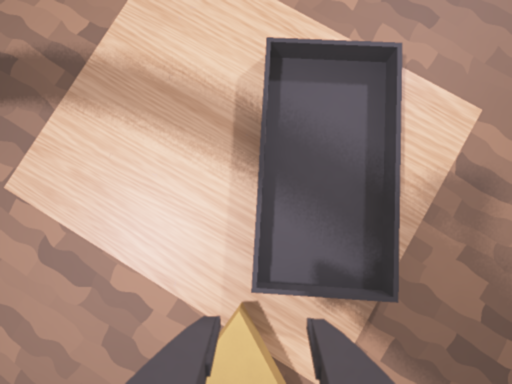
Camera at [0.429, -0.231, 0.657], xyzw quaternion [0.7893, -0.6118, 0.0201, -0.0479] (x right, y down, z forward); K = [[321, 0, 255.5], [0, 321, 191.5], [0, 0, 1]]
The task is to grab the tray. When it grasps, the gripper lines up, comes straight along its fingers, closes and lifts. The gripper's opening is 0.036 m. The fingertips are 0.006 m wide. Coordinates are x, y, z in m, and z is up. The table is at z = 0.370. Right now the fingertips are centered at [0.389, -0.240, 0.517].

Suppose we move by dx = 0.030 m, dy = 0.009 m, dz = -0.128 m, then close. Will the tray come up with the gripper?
Yes.

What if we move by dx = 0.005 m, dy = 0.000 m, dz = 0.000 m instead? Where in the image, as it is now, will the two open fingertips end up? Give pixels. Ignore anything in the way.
[224, 308] and [309, 310]

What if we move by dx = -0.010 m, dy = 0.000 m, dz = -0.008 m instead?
[217, 338] and [298, 340]
